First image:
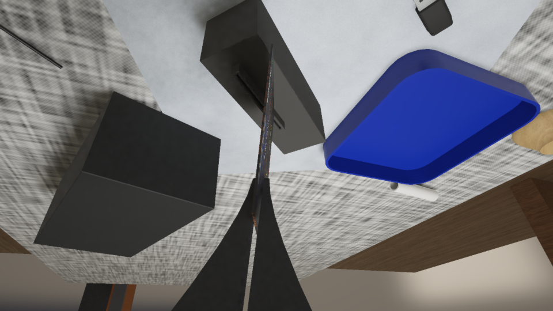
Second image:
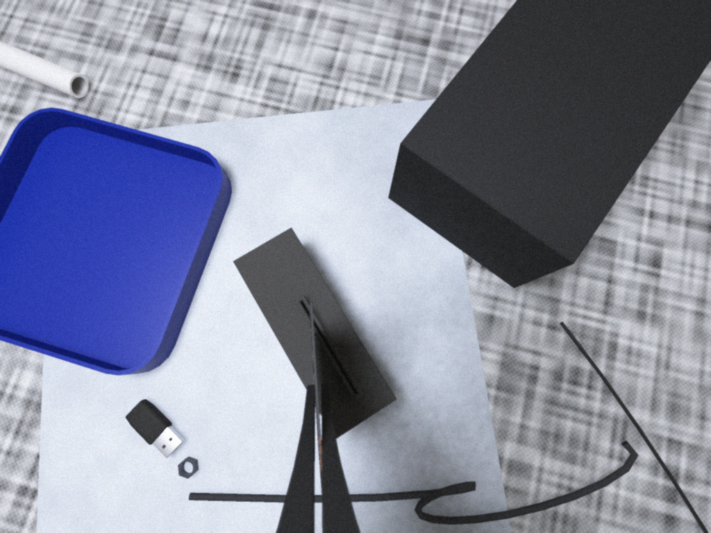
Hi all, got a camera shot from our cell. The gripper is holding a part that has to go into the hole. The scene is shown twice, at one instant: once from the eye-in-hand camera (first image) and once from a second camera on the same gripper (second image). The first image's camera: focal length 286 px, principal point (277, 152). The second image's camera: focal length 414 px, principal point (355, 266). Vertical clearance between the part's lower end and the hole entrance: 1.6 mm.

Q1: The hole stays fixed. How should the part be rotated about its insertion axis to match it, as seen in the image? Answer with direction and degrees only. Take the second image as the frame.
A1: counterclockwise 27 degrees
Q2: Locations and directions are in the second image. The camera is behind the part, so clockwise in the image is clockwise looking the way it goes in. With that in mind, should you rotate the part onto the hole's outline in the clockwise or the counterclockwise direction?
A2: Rotate it in the counterclockwise direction.
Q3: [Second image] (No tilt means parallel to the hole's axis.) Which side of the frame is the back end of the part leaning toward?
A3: Right
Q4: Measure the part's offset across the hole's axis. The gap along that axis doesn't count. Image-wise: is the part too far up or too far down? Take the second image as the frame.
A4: Too far down
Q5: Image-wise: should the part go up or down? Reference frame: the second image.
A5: Up
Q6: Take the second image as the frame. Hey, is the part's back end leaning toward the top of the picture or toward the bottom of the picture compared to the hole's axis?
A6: up
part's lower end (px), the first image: (273, 83)
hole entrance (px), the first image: (261, 105)
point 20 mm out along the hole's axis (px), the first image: (261, 130)
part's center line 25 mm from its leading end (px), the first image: (269, 118)
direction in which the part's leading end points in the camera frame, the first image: [0.07, -0.85, 0.51]
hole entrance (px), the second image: (328, 346)
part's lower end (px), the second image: (315, 387)
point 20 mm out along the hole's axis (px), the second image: (325, 345)
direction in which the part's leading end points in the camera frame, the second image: [-0.10, 0.26, 0.96]
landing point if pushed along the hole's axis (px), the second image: (315, 387)
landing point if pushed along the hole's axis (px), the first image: (272, 81)
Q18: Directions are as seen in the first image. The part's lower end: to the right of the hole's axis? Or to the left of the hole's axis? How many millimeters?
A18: 7.3 mm right
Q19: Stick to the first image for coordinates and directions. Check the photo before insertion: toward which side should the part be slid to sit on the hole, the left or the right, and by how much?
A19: The left, 7.3 mm
